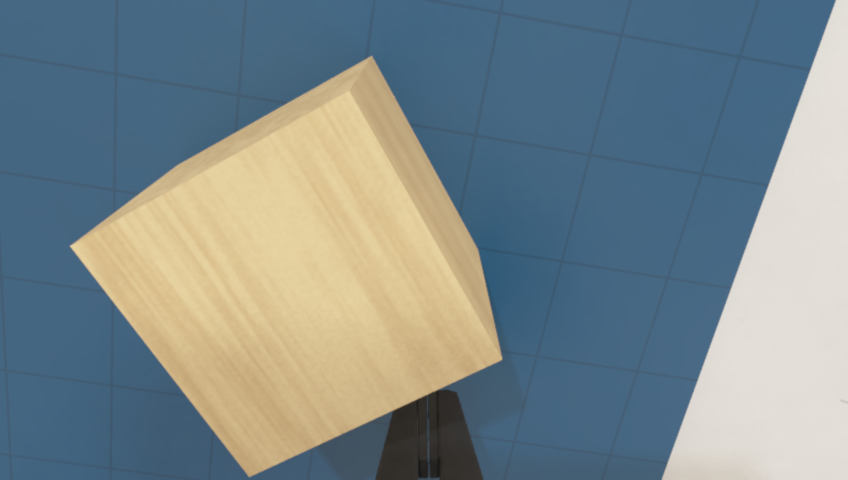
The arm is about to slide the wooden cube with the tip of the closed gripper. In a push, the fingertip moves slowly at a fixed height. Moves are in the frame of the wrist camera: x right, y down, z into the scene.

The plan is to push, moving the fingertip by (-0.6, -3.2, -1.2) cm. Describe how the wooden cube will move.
It slides, and turns counterclockwise by about 10° (seen from above).
